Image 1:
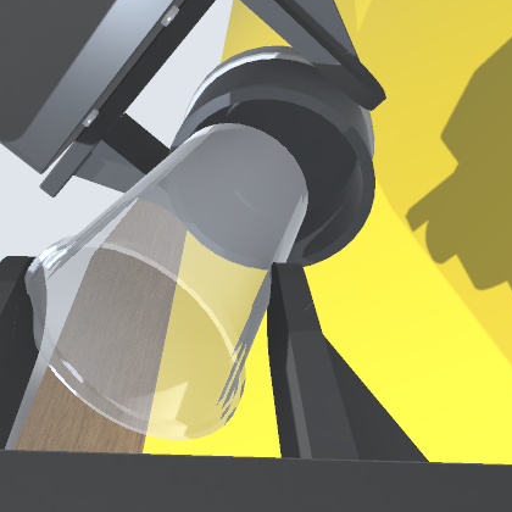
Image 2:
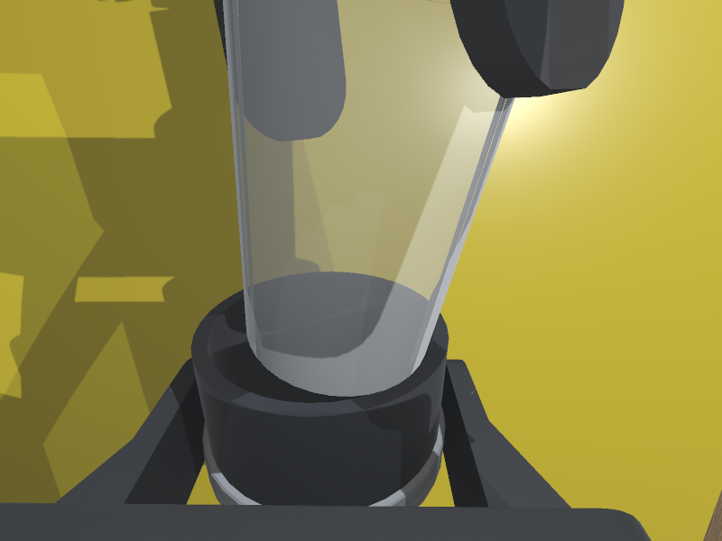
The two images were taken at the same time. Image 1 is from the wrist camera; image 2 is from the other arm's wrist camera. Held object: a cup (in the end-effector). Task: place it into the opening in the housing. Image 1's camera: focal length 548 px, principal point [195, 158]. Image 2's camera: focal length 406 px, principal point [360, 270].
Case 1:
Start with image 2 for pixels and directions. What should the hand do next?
Swing the cup's tail end 6.5 deg left and 9.4 deg farther from the camera, pivoting on its tip. Move the cup 6 mm farther from the camera. Then push it straight in.
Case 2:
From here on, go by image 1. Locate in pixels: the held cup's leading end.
[237, 188]
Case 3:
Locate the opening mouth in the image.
[266, 186]
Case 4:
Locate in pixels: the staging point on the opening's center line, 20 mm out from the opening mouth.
[257, 230]
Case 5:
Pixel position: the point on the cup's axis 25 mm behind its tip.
[197, 244]
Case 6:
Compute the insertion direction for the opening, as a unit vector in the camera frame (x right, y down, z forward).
[0.21, -0.44, 0.87]
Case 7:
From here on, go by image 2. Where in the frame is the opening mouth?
[323, 324]
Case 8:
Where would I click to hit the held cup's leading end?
[339, 323]
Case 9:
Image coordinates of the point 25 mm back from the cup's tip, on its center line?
[355, 205]
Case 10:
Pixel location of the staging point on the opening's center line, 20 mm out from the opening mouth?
[319, 234]
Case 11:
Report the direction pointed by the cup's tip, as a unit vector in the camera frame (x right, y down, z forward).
[-0.13, 0.82, 0.55]
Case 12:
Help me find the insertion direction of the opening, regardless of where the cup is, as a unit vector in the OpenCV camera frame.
[-0.01, 0.91, 0.42]
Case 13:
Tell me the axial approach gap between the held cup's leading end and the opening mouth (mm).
4
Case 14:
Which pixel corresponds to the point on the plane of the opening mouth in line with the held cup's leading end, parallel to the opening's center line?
[339, 339]
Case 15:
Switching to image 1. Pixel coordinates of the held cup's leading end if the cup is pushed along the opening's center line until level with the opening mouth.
[240, 181]
